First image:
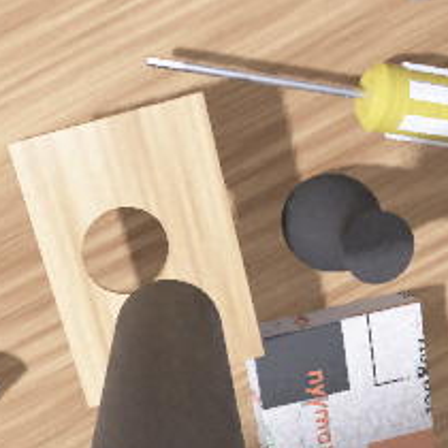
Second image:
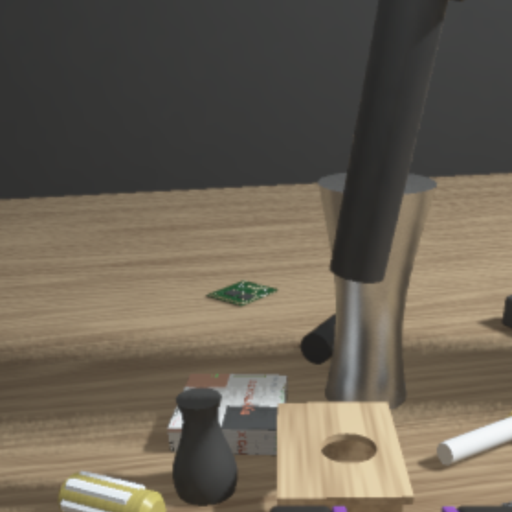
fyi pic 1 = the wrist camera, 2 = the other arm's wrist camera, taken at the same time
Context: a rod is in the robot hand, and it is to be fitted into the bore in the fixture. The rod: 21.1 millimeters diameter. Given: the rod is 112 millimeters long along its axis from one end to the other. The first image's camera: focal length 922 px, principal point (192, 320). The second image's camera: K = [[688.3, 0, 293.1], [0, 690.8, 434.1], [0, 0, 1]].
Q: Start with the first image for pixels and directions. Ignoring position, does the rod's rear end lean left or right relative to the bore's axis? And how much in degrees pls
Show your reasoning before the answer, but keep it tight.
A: Tip at (169, 331)
50 mm back along its center line: (168, 433)
If it were straight, that would be at (222, 429)
The difference has a component of 53.6 px left
At about 6.82 px/mm, that's 53.6 / 6.82 = 7.9 mm
Its rear end leans asin(7.9 / 50) = 9° that way, so its tip points right
Answer: Left, 9°
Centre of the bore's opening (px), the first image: (126, 251)
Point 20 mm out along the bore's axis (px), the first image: (135, 267)
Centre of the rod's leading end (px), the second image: (356, 272)
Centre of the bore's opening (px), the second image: (348, 447)
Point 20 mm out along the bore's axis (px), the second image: (350, 407)
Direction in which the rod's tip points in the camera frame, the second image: [-0.15, 0.83, 0.54]
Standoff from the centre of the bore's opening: 77.3 mm
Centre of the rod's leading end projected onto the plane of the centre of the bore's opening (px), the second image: (349, 447)
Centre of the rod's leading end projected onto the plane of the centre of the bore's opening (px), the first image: (125, 251)
